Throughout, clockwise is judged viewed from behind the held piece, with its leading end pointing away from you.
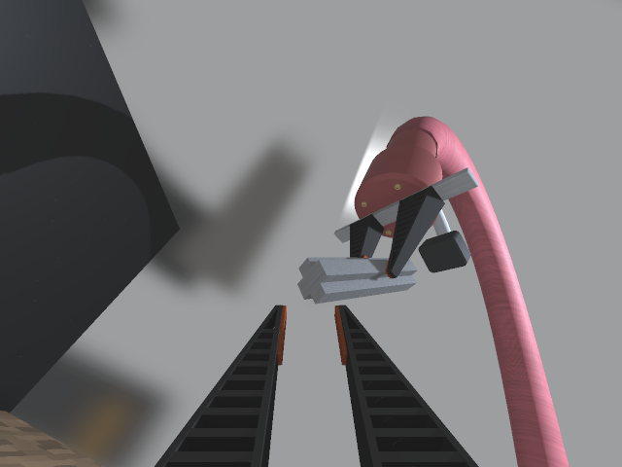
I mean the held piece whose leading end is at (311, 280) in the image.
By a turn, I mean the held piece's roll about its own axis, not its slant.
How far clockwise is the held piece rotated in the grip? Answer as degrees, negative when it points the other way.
23
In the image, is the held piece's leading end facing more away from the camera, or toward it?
toward
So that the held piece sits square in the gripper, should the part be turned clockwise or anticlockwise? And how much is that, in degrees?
anticlockwise, 23°
